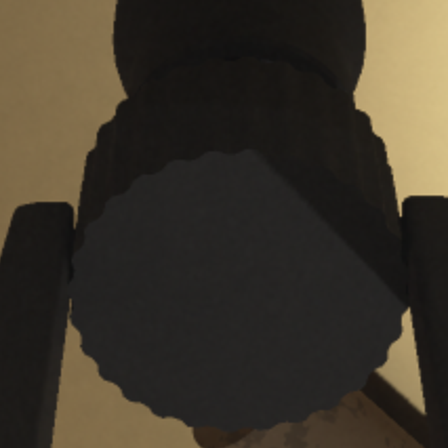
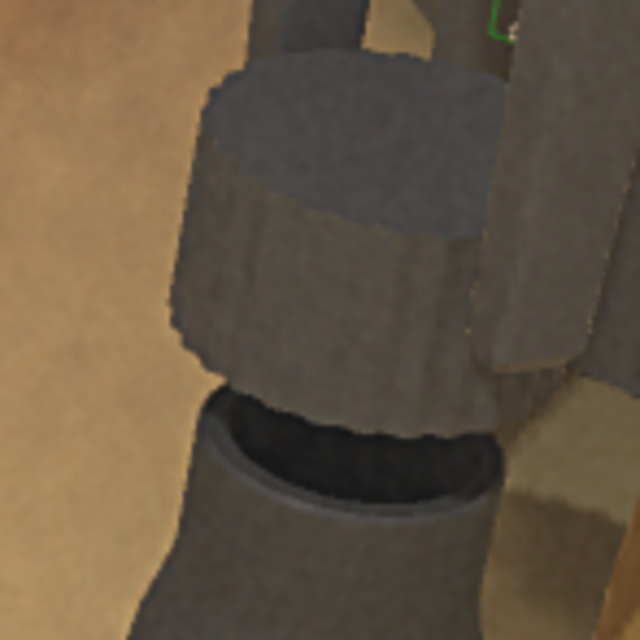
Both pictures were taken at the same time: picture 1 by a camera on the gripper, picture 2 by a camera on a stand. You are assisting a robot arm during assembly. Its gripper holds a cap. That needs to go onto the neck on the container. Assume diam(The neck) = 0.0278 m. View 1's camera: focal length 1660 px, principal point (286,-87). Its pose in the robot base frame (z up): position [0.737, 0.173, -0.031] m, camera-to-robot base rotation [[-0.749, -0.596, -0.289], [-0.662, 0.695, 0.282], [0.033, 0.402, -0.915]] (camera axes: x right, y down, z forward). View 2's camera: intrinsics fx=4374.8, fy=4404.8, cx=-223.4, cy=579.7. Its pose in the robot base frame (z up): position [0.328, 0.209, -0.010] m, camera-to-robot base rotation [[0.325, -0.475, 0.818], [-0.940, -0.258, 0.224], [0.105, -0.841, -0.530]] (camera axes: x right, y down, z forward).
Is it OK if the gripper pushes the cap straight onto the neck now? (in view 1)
Yes. It's lined up and straight, so push it straight on.
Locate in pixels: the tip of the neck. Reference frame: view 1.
(241,141)
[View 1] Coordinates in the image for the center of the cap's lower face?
(237,193)
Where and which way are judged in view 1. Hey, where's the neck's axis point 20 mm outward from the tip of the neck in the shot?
(243,240)
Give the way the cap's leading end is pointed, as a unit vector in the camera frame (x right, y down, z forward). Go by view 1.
[-0.04, -0.40, 0.91]
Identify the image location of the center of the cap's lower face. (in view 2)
(366,334)
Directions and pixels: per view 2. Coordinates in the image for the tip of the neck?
(353,437)
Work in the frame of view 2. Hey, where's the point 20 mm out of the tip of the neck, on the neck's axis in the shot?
(393,236)
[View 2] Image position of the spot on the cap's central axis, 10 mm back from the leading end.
(386,232)
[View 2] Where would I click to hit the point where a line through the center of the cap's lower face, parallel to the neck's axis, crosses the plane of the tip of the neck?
(345,434)
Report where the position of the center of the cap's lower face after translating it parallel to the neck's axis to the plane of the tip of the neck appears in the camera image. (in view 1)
(237,145)
